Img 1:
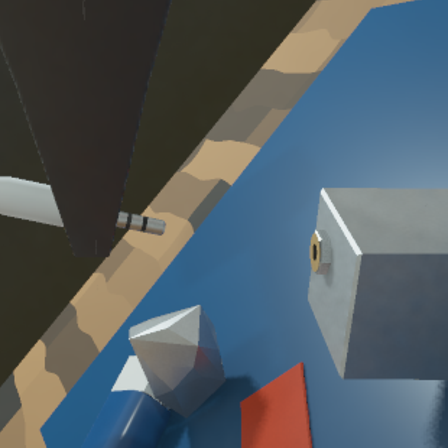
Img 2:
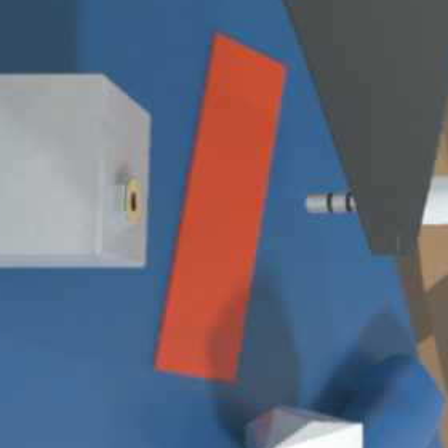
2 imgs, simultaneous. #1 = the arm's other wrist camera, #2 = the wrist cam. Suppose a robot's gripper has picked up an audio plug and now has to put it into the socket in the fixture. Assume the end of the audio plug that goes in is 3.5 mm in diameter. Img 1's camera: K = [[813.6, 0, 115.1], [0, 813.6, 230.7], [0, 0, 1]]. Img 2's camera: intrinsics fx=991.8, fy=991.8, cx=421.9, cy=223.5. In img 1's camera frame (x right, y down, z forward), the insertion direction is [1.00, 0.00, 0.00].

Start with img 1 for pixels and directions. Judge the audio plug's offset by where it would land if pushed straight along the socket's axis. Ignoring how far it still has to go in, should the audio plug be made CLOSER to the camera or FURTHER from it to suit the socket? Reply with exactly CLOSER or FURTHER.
FURTHER

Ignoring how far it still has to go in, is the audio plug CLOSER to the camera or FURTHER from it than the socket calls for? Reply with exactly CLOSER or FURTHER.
CLOSER

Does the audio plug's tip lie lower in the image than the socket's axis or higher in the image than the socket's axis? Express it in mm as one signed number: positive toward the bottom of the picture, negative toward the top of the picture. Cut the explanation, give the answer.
-5.3

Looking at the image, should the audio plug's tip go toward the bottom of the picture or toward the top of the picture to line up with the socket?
down

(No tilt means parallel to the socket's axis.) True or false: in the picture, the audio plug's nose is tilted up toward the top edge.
False

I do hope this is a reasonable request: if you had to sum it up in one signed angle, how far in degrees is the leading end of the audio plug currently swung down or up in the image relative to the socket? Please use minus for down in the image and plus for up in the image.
-11°

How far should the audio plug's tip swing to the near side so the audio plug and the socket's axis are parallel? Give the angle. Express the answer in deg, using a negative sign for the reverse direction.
5

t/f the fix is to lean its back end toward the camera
false
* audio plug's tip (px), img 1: (164,228)
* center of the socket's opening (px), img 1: (314,252)
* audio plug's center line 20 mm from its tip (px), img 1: (75,210)
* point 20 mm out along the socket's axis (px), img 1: (225,252)
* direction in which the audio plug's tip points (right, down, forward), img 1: [0.98, 0.20, 0.09]
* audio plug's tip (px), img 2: (307,203)
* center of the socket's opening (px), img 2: (133,201)
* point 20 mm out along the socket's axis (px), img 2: (239,201)
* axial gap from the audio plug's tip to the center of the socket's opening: 33.6 mm
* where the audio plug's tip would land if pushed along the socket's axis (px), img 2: (124,203)
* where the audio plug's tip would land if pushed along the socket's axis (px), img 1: (316,228)
